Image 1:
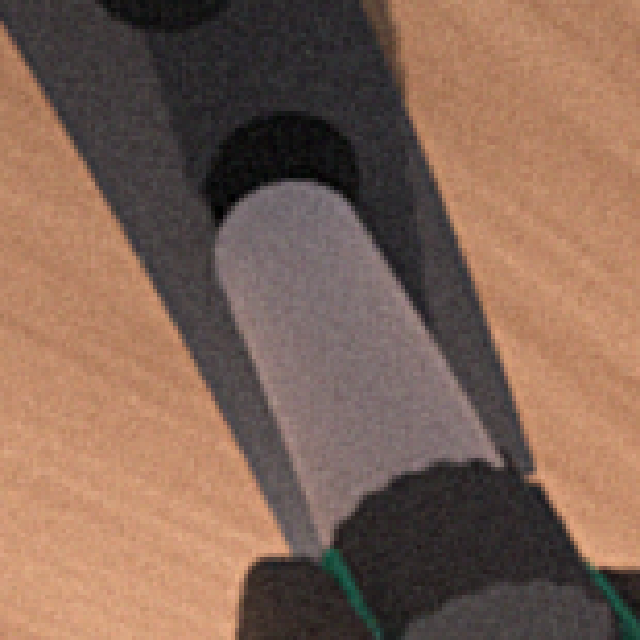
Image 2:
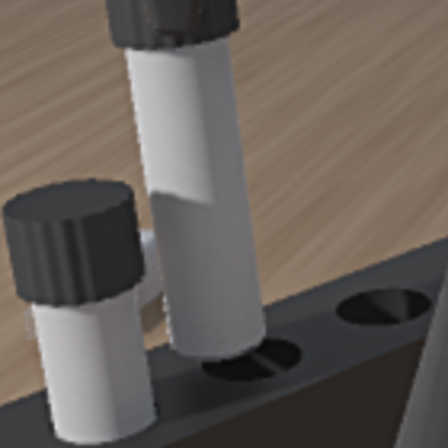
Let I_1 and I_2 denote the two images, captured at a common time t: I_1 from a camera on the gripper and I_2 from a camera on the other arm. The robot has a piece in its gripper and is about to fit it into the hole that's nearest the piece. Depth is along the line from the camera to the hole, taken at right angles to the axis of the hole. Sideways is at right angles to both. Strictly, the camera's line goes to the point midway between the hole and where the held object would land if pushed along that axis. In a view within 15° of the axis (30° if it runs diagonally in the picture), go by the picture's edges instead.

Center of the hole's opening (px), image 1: (284, 186)
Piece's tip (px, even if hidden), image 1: (286, 246)
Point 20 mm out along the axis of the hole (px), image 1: (341, 286)
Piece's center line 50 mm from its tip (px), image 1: (453, 595)
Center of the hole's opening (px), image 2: (252, 358)
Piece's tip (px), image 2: (218, 342)
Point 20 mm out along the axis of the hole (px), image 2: (236, 235)
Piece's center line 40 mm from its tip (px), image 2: (182, 83)
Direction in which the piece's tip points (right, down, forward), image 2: [0.11, 0.92, 0.37]
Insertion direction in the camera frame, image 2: [0.11, 0.92, 0.37]
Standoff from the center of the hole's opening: 3.4 mm
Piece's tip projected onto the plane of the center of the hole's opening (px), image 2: (221, 363)
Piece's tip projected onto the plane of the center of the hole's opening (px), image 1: (278, 229)
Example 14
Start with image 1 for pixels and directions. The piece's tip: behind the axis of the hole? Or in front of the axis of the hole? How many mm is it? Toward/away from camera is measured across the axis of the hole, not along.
Behind, 3.9 mm
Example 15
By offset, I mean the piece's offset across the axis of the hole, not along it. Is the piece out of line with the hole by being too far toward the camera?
No
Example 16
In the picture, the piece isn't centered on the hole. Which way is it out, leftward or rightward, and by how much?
Leftward, 2.6 mm
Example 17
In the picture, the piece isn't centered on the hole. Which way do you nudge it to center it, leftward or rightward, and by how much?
Rightward, 2.6 mm
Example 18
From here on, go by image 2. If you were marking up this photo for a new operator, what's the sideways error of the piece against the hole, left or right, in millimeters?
Left, 4.7 mm
